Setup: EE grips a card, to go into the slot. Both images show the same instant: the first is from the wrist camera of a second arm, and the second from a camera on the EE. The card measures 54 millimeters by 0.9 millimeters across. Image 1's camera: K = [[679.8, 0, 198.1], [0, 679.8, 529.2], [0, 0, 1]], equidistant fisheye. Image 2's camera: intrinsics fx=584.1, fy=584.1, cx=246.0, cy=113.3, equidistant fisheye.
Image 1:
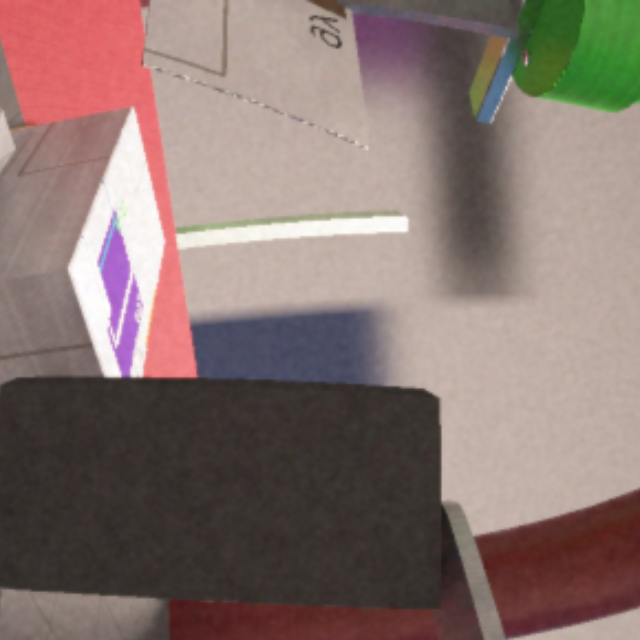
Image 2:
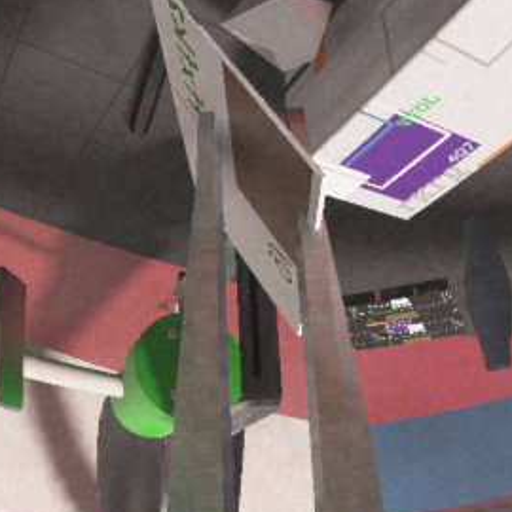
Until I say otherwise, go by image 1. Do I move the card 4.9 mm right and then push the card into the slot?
Not yet. That move goes the wrong way. Turn the card 30° clockwise, as seen from its tail end. Shift the card 4.9 mm left. Then slide it straight in.
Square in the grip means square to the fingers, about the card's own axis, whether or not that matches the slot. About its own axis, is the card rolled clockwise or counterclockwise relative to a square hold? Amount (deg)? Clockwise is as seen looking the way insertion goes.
30° counterclockwise
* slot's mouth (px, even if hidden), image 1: [230, 386]
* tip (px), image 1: [263, 106]
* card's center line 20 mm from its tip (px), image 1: [262, 45]
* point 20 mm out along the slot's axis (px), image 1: [234, 282]
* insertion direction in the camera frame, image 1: [-0.05, 0.99, -0.11]
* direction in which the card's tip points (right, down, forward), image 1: [-0.03, 0.99, -0.12]
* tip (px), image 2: [244, 258]
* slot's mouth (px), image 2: [253, 303]
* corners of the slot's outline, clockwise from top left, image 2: [246, 236], [253, 236], [261, 374], [253, 375]
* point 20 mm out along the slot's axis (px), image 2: [251, 287]
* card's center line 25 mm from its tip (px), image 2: [240, 220]
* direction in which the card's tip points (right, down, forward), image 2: [0.04, 0.58, 0.81]
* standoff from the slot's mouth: 63.1 mm
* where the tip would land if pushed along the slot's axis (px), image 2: [252, 315]
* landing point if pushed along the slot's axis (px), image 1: [258, 386]
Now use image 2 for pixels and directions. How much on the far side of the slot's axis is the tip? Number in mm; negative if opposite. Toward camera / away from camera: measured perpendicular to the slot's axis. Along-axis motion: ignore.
-4.8
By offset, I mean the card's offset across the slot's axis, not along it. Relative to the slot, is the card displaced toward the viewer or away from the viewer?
Toward the viewer
